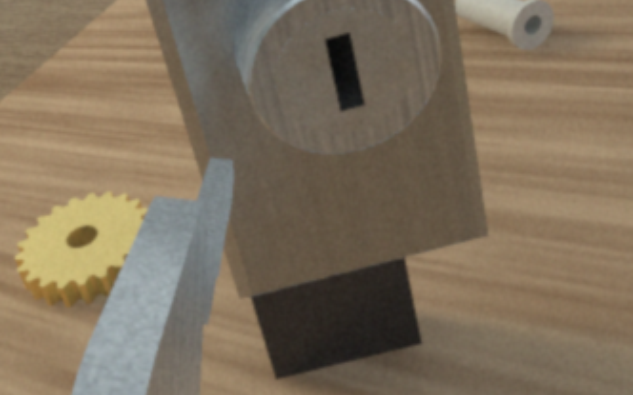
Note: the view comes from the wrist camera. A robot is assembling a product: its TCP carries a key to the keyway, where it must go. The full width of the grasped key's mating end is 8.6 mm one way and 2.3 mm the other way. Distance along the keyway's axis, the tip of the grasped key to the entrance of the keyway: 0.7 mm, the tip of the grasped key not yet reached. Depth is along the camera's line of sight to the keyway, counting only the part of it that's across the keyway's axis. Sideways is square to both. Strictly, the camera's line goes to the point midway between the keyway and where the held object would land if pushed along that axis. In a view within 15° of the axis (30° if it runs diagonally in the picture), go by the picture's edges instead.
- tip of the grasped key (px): [222, 185]
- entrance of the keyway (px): [345, 72]
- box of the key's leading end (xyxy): [211, 173, 233, 197]
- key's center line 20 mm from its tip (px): [197, 277]
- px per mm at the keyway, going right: 9.8
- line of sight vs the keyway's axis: 31°
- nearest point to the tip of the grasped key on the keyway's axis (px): [346, 75]
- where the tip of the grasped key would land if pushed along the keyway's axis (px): [221, 181]

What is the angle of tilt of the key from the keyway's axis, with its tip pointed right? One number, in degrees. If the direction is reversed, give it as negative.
10

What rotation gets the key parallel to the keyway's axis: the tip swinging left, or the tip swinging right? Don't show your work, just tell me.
left

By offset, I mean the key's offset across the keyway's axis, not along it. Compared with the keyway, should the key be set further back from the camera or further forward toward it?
Further forward

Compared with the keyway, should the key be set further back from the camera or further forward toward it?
Further forward

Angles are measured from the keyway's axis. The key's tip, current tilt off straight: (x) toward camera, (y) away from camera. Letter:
y

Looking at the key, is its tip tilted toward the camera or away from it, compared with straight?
away

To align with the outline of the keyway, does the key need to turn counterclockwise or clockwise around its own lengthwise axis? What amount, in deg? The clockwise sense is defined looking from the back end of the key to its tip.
17° counterclockwise

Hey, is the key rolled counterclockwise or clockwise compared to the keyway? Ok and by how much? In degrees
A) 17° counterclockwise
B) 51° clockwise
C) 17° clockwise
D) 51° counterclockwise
C

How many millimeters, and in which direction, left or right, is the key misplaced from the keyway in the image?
16.5 mm, left

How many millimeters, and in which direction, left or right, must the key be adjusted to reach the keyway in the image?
16.5 mm, right
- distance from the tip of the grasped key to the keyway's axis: 18.1 mm
